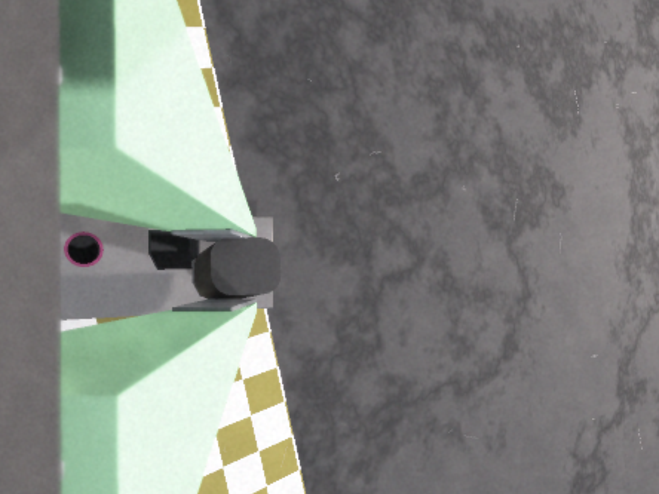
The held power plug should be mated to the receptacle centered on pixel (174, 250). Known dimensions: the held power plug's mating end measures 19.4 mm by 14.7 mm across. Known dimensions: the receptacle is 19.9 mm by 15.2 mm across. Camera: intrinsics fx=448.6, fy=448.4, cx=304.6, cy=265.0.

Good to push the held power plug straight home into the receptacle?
No. Tilt the held power plug's tail end 2° right and 7° down in the image, pivoting on its leading end. Move the held power plug 13.4 mm left and 12.2 mm up in the image. Then slide it straight in.

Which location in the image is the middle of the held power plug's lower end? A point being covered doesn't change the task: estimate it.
(215, 278)

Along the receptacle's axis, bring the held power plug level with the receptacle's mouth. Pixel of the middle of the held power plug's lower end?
(205, 278)

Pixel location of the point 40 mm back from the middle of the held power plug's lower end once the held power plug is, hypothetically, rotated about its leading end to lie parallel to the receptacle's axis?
(250, 280)

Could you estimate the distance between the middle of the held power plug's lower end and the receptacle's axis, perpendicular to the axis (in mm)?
18.2 mm
